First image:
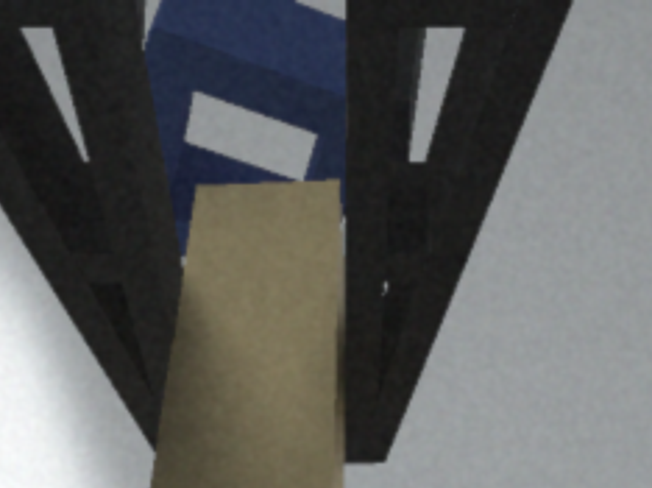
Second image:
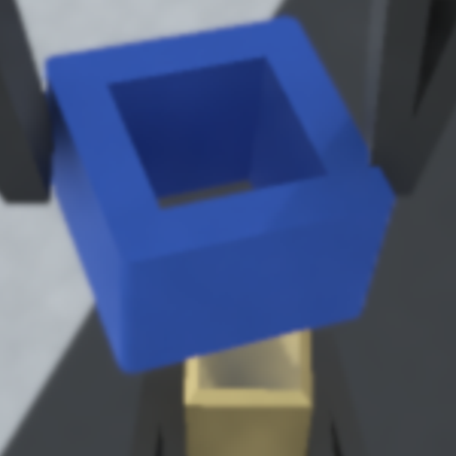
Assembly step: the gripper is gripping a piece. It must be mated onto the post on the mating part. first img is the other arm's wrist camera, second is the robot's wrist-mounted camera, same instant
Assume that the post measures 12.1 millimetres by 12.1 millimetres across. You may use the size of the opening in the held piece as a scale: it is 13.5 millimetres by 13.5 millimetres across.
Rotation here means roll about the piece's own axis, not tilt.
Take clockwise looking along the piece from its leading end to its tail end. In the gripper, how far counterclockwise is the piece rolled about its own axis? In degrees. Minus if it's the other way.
-20.5

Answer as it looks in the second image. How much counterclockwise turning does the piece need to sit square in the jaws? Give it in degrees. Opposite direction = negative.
-20.5

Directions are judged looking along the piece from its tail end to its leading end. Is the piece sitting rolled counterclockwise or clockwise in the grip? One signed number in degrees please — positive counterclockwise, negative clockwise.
20.5
